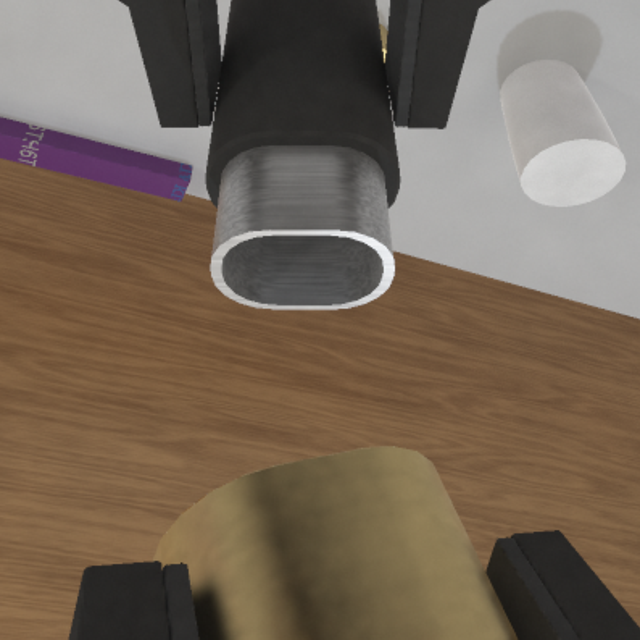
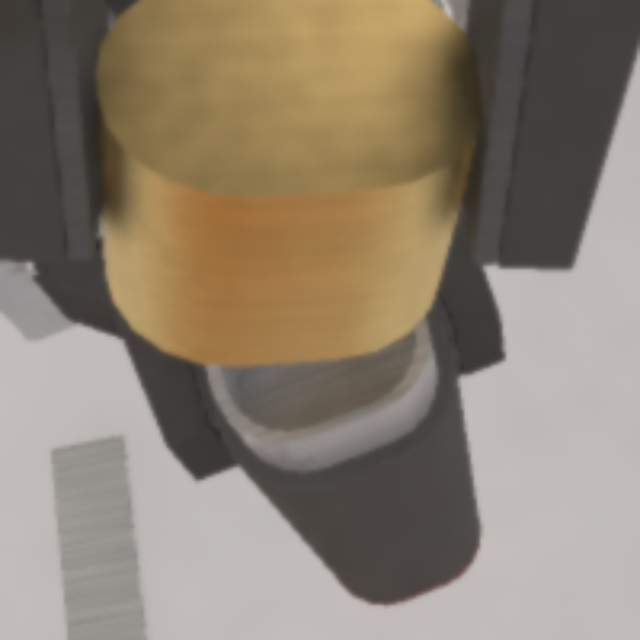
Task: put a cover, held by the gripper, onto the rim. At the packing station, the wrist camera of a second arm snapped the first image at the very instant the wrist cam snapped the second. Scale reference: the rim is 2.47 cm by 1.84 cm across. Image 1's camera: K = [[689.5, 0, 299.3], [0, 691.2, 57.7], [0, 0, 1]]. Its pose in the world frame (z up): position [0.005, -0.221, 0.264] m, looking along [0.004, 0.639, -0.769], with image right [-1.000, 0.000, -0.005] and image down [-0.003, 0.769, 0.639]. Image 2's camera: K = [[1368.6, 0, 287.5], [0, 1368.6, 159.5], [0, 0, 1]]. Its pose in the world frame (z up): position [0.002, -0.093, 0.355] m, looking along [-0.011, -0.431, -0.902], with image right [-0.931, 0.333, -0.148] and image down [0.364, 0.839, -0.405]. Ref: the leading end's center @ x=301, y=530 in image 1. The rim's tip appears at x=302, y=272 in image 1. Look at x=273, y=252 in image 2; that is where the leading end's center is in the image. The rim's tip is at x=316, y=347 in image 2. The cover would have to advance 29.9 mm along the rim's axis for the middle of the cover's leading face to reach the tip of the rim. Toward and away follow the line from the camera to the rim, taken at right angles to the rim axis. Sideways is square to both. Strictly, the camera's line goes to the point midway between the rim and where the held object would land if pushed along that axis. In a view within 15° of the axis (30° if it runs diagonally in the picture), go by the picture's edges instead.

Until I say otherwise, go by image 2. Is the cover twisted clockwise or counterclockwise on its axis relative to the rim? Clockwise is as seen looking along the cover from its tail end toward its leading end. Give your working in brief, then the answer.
Across its leading end, its midline runs from x=104, y=263 to x=435, y=242
Matched to the rim, that would run from x=109, y=290 to x=425, y=217
So it's rolled about 11° clockwise
Final answer: clockwise

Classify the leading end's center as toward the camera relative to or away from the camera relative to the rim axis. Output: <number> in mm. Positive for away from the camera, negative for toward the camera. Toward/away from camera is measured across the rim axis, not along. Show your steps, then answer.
Image 2: leading end at x=273, y=252, rim at x=316, y=347
Image 1: leading end at x=301, y=530, rim at x=302, y=272
Let g be the gap along the axis, d the offset away from image 2's camera, and s the offset to the right in image 2
s ≈ 0.0 mm
In image 2 it looks 9.3 mm out along the axis: 0.32 g + 0.95 d = 9.3
In image 1 it looks 25.0 mm out along the axis: 0.83 g - 0.55 d - 0.04 s = 25.0
Solving: g = 29.9 mm, d = -0.3 mm
Final answer: -0.3

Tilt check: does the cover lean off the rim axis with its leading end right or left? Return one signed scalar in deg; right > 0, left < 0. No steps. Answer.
-18

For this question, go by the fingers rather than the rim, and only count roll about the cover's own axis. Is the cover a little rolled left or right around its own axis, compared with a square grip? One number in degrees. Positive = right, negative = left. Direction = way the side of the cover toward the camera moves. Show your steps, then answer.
Across its leading end, its midline runs from x=104, y=263 to x=435, y=242
Square in the fingers, that would run from x=105, y=243 to x=438, y=261
So it's rolled about 8° right
Final answer: 8

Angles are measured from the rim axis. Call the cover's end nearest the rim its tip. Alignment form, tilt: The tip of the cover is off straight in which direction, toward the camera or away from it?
The tip is off straight by 10° toward the camera.

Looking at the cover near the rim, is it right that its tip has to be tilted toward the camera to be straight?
No

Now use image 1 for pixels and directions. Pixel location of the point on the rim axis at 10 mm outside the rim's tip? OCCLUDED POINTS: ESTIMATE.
x=302, y=342

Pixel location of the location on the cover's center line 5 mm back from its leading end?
x=317, y=584

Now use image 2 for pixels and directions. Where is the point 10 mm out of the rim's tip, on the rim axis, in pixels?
x=303, y=319

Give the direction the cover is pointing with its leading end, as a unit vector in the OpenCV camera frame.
[-0.07, 0.65, 0.75]

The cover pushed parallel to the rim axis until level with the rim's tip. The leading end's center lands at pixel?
x=316, y=348

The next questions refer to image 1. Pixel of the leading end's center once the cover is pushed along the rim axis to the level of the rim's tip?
x=302, y=272

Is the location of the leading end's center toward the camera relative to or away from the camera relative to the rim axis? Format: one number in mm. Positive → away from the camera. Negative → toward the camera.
0.1
